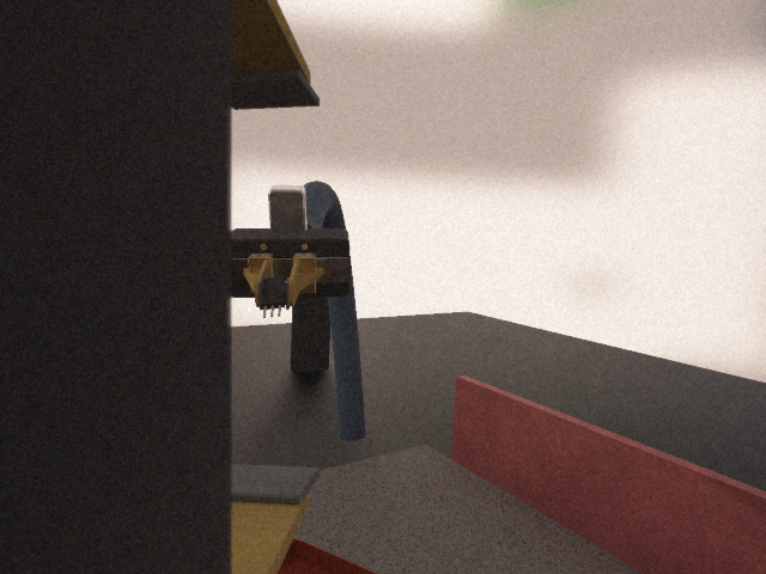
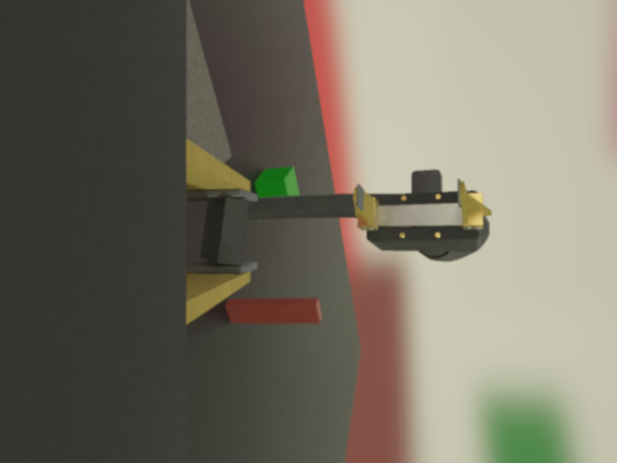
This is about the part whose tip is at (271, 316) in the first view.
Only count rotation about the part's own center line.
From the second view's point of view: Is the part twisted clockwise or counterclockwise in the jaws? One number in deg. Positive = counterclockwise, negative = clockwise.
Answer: -8
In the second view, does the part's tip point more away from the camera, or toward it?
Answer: away
